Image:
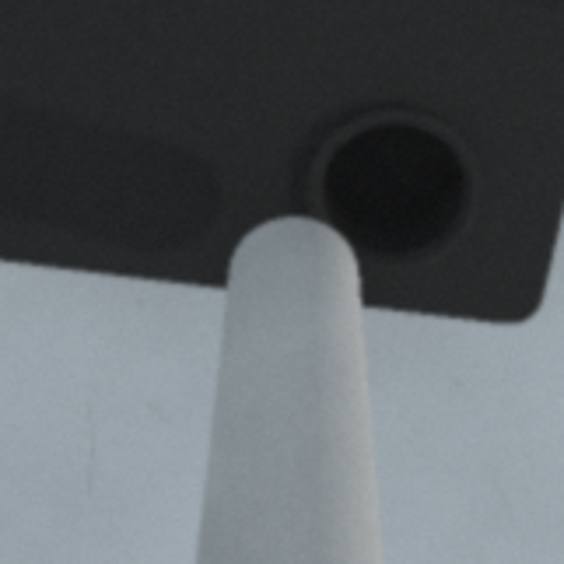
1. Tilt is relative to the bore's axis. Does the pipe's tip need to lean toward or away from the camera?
It needs to lean toward the camera.
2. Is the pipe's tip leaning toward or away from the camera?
It's leaning away from the camera.
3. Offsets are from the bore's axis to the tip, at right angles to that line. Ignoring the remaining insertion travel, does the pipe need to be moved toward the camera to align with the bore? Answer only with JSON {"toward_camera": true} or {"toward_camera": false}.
{"toward_camera": true}
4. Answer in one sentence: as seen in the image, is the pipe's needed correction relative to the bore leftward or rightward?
Its needed correction is rightward.
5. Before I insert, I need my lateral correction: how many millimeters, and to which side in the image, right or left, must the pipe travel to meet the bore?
12.3 mm, right
